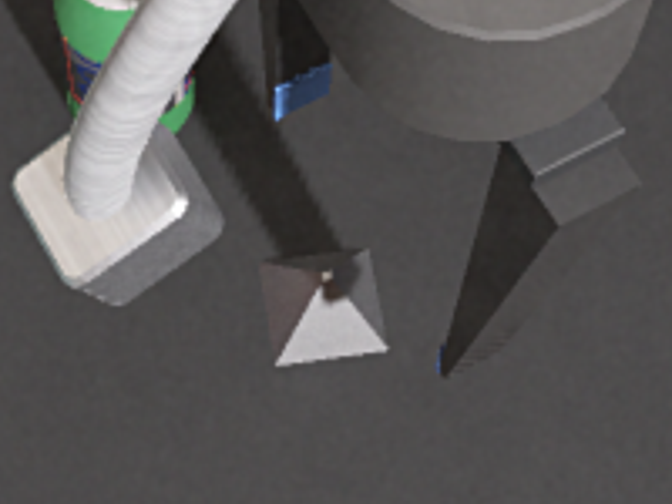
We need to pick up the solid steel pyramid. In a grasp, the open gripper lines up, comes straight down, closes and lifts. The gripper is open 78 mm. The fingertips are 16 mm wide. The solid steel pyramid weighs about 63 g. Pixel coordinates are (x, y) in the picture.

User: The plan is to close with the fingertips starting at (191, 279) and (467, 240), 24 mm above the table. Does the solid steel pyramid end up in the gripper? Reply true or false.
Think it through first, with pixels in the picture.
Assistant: Way in: clear.
Between the pads: nothing. They close 3 mm short of it.
Answer: false
